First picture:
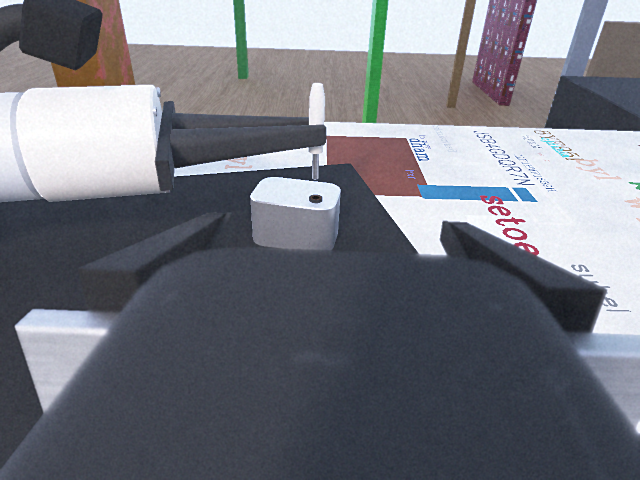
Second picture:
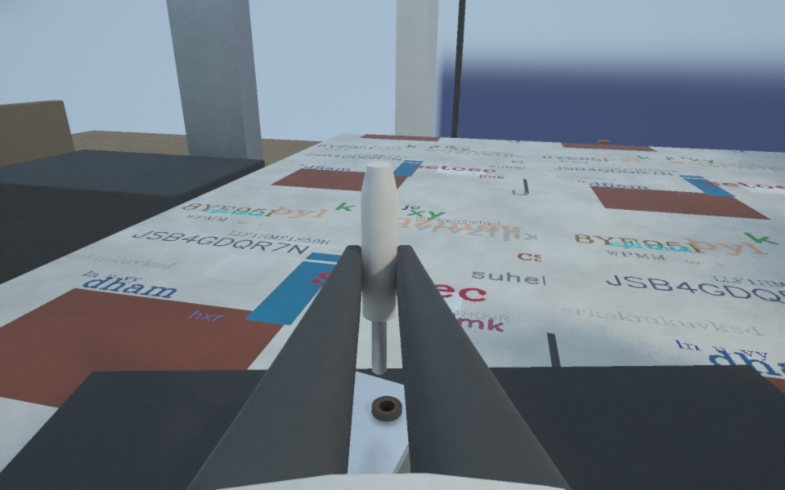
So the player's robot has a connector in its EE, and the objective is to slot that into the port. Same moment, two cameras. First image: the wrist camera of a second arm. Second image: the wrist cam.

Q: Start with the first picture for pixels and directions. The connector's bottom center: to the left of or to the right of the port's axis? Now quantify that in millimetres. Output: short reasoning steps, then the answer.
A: Bottom at (315, 178), port at (315, 197)
Gap along the axis ≈ 12.0 mm
Pushed straight in, it lands at (314, 196)
Its miss has a component of 1.2 px left
Scale that way ≈ 1.59 px/mm
Offset = 1.2 / 1.59 = 0.8 mm
So: 0.8 mm left
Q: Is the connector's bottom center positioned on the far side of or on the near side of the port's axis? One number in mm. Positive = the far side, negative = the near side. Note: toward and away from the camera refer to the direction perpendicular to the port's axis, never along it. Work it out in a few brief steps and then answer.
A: The first picture: bottom at (315, 178), port at (315, 197)
The second picture: bottom at (379, 371), port at (386, 406)
Let g be the gap along the axis, d the offset away from the first picture's camera, and s the offset to the right in the first picture
s ≈ -0.8 mm
In the first picture it looks 11.5 mm out along the axis: 0.89 g + 0.46 d = 11.5
In the second picture it looks -2.1 mm across the axis (right is positive): -0.97 d + 0.22 s = -2.1
Solving: g = 11.9 mm, d = 2.0 mm
So: 2.0
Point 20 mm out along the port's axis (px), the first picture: (316, 168)
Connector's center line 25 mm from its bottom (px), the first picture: (316, 139)
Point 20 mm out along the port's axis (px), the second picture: (387, 345)
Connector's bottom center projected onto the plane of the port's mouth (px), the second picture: (379, 406)
